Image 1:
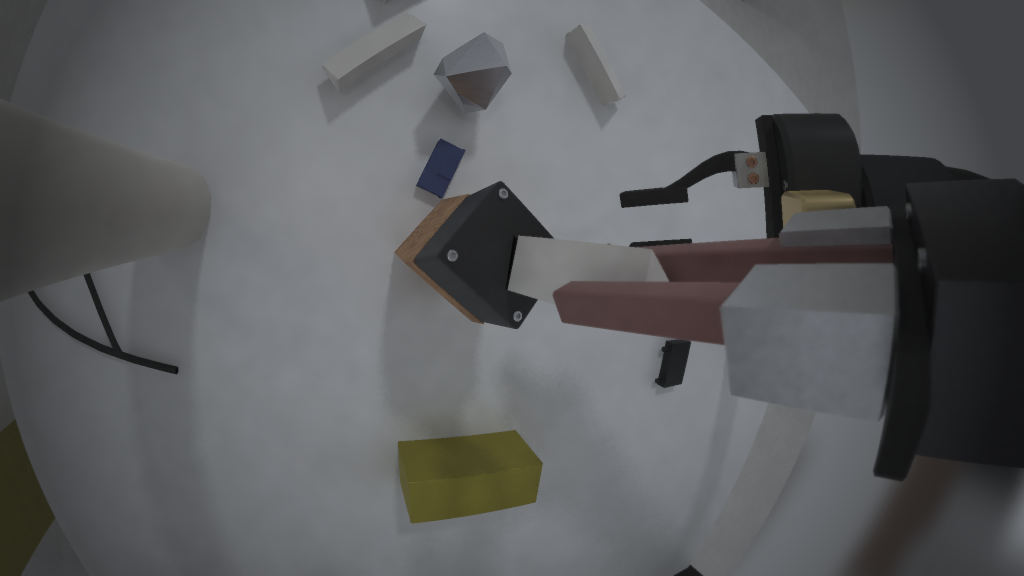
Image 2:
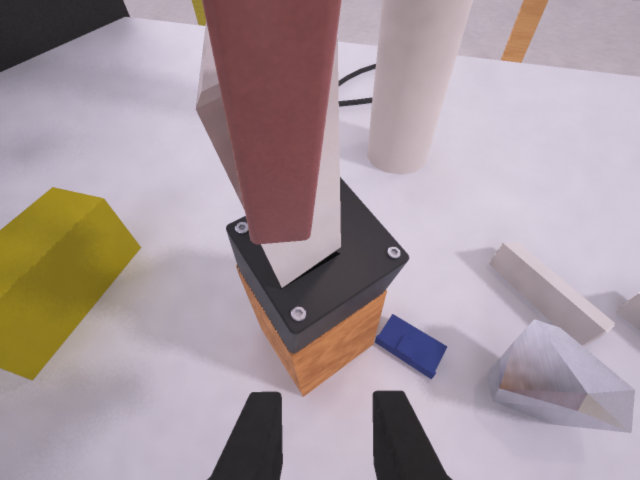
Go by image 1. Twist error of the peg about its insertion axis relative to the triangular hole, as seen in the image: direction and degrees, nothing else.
counterclockwise 1.6°

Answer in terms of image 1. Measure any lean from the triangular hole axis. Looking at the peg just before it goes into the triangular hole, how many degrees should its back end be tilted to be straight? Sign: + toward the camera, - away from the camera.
+2.2°

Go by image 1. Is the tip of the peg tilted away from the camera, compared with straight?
No

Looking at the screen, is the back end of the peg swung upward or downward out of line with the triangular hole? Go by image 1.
downward

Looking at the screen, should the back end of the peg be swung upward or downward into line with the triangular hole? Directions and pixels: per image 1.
upward

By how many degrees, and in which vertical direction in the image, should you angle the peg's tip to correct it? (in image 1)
8.7° down
